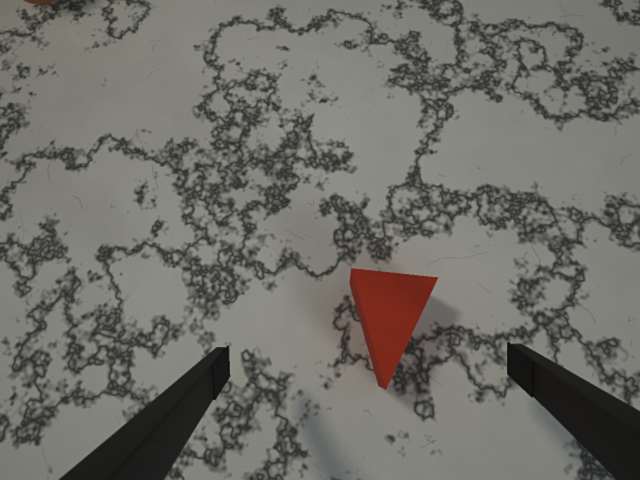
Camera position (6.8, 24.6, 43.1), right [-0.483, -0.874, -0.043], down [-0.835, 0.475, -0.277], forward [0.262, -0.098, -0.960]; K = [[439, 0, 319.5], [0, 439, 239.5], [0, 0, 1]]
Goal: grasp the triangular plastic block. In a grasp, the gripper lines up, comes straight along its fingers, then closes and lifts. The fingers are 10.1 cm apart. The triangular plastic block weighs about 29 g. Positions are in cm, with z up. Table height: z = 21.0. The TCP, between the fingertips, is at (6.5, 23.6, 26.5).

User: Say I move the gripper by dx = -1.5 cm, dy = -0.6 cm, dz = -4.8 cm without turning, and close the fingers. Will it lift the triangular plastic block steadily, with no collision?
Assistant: Yes

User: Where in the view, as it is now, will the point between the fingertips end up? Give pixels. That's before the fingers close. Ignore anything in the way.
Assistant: (388, 384)
